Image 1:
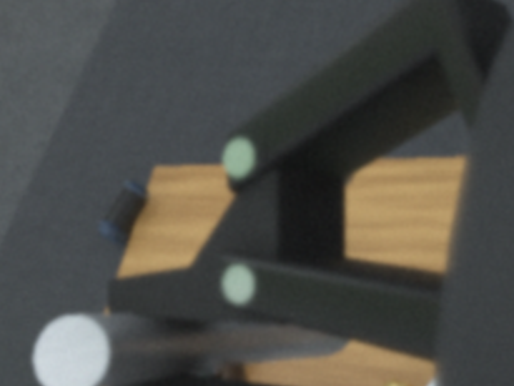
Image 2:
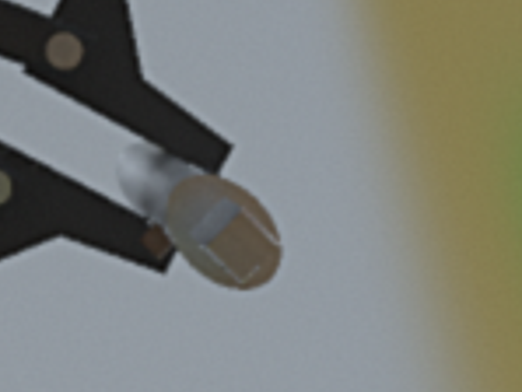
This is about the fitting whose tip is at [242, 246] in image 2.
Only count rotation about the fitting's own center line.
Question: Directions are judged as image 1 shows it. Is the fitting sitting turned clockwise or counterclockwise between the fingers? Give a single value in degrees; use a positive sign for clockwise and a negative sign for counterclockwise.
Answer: -16

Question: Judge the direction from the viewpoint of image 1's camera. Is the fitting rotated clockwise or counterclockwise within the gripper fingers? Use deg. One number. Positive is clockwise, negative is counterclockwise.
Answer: -16

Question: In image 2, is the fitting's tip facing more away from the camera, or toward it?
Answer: Toward
